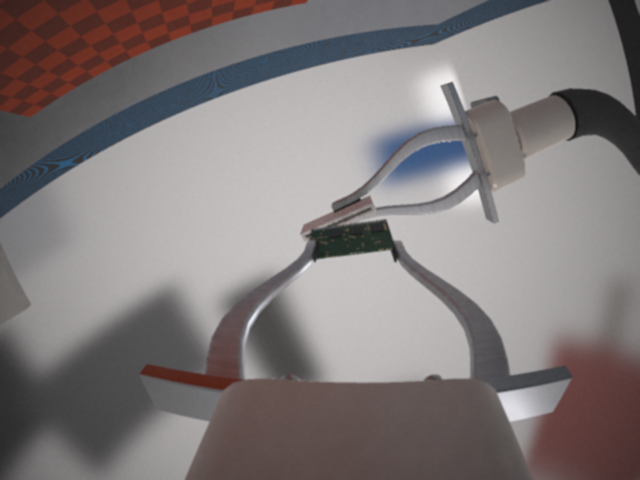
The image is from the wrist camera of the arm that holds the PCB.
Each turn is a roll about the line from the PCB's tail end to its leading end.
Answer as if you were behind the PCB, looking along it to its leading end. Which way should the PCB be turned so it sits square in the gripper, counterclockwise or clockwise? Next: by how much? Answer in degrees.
clockwise, 8.1 deg
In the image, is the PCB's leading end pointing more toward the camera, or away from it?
away
